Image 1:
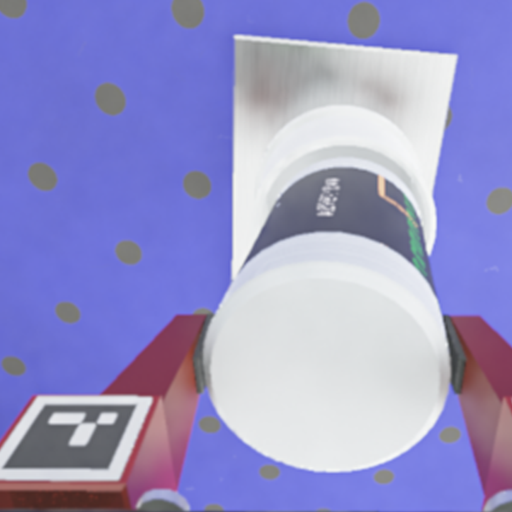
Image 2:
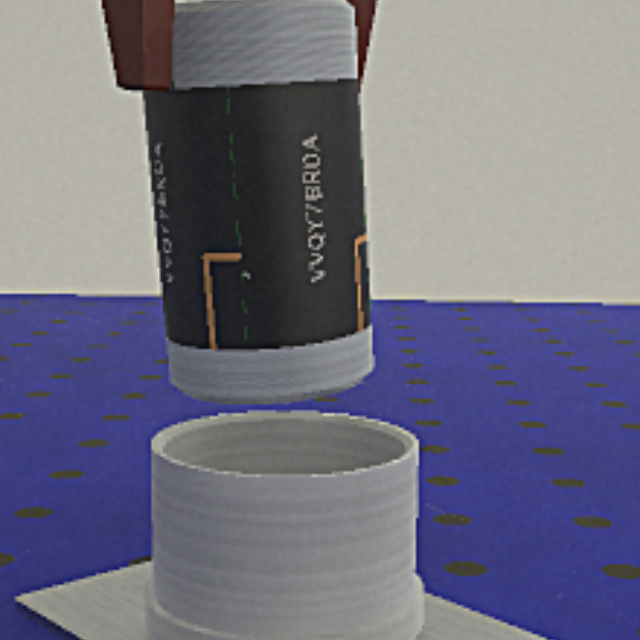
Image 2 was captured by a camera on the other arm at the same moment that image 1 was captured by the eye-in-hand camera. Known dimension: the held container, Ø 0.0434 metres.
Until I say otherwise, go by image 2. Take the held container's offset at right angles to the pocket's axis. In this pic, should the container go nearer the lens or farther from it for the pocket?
Nearer
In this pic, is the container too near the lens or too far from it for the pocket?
Too far
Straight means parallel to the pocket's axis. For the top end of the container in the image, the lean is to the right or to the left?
left
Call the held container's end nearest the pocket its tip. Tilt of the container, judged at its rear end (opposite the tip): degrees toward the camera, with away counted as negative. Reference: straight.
2.7°
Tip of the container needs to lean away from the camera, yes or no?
No
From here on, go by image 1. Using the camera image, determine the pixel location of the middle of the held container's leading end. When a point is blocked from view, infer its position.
(345, 233)
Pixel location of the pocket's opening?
(342, 231)
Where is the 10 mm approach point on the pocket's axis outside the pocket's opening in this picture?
(343, 243)
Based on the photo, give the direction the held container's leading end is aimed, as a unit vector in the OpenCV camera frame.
[0.09, -0.49, 0.87]
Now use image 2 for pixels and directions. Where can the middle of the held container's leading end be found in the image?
(273, 379)
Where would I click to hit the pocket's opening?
(285, 440)
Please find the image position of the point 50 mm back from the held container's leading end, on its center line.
(255, 142)
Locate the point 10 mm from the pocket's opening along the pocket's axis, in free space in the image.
(285, 394)
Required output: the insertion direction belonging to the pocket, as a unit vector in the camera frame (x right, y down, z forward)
[-0.02, 0.98, 0.19]
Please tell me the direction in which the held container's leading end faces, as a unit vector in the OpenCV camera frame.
[0.06, 0.97, 0.24]
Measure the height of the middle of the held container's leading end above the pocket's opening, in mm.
12.6 mm
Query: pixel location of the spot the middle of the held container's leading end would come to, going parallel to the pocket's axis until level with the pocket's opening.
(272, 437)
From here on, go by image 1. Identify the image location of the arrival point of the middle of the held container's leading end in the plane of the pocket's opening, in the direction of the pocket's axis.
(343, 218)
